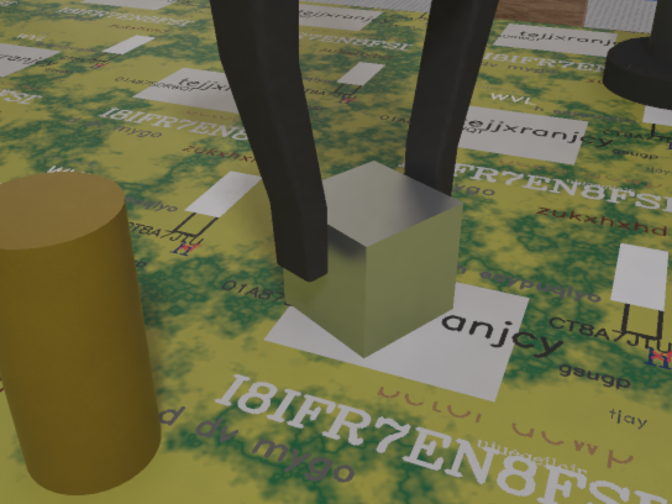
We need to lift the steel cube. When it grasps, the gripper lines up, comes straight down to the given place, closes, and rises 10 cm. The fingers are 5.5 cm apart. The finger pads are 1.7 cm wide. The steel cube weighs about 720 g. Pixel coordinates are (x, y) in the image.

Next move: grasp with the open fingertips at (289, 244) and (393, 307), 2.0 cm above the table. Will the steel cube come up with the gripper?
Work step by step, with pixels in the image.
Way in: clear.
The fingers overlap it by 2.5 cm from their tips.
Width at the pads: 4.5 cm
Once gripped, the pads press on it head-on.
Weight: about 720 g
Center of mass: (369, 254), 1.8 cm horizontally from the middle of where it's gripped
The pads can hold that.
Answer: Yes.
